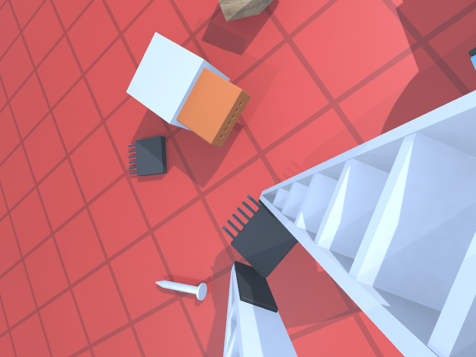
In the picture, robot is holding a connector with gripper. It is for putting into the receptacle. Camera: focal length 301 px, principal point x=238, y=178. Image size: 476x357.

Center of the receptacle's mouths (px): x=231, y=120
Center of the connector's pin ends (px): x=235, y=211
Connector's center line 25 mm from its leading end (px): x=278, y=253
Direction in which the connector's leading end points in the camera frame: [-0.69, -0.62, 0.37]
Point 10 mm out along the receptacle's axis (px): x=247, y=130
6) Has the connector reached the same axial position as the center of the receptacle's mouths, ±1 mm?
No
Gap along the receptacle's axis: 29.4 mm
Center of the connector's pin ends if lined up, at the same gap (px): x=281, y=152
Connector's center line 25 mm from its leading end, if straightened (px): x=282, y=248
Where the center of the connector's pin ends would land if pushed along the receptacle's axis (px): x=188, y=174
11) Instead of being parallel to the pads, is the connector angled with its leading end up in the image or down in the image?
Up
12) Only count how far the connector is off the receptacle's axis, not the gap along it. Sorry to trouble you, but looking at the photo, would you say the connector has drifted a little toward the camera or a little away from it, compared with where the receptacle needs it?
toward
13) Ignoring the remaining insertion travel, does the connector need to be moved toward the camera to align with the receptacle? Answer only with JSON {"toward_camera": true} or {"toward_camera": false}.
{"toward_camera": false}
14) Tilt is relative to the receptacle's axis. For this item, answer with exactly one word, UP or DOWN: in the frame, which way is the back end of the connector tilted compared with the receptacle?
DOWN
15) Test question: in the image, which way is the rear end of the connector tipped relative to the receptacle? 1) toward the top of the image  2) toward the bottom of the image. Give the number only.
2
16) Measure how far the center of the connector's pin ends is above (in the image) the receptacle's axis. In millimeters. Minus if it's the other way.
-32.2
